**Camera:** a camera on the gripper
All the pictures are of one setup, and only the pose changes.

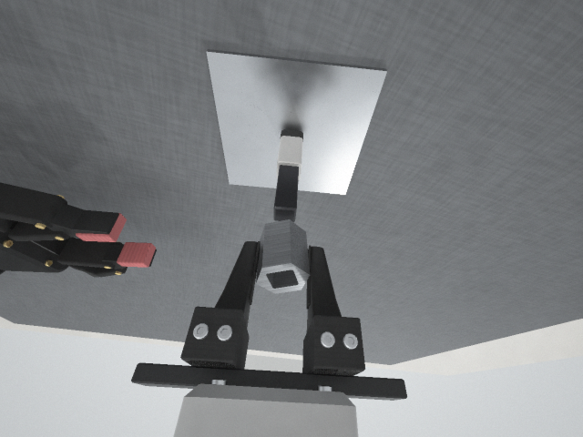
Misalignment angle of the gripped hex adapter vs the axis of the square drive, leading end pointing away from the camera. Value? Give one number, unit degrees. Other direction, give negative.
9
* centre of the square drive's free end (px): (284,215)
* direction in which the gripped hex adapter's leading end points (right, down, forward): [-0.04, -0.68, 0.73]

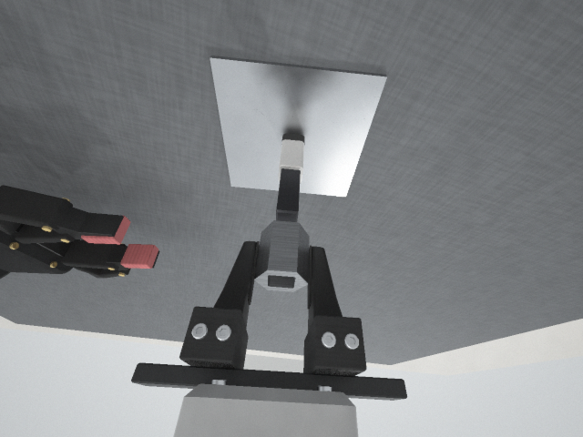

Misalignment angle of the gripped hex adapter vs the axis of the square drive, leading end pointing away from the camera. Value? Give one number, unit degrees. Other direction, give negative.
0
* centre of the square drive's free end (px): (286,218)
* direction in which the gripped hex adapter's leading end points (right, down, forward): [0.04, -0.78, 0.63]
